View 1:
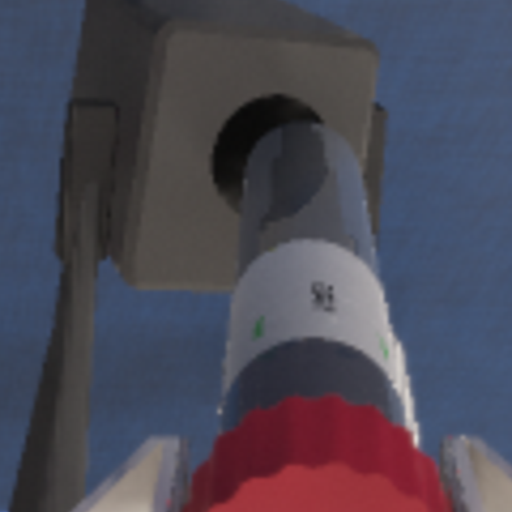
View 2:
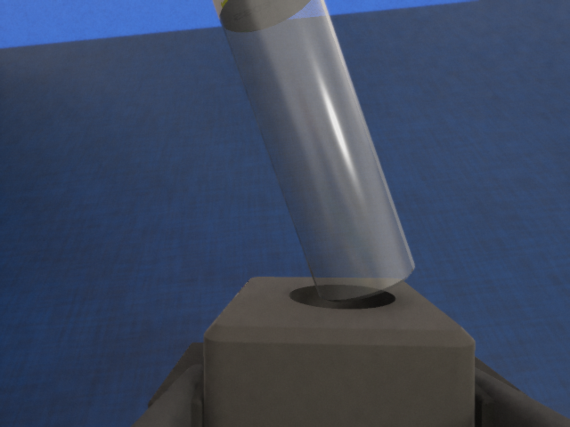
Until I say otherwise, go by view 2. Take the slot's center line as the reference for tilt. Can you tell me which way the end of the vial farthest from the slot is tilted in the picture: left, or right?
Left
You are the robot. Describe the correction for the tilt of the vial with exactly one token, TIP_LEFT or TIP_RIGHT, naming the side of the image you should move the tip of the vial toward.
TIP_LEFT
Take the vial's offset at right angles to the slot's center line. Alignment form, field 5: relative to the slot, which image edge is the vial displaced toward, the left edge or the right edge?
Right edge
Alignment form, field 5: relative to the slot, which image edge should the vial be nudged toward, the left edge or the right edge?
Left edge
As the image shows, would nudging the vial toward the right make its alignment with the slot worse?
Yes
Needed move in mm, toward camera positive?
-2.0 mm
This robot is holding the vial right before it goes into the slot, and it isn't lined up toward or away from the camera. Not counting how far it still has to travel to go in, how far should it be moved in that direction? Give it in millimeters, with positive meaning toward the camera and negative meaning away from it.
-2.0 mm
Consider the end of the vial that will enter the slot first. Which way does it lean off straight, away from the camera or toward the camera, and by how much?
Away from the camera, 6°
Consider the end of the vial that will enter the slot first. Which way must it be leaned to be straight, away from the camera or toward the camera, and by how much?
Toward the camera, 6°
